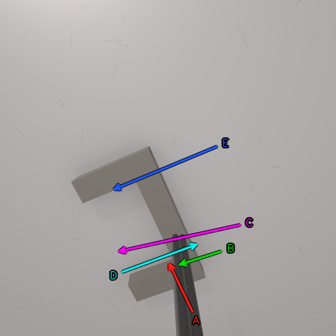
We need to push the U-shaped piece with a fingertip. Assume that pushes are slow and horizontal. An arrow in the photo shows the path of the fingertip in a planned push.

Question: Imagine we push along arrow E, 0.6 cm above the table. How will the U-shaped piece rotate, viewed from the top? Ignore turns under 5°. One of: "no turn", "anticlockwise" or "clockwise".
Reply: anticlockwise
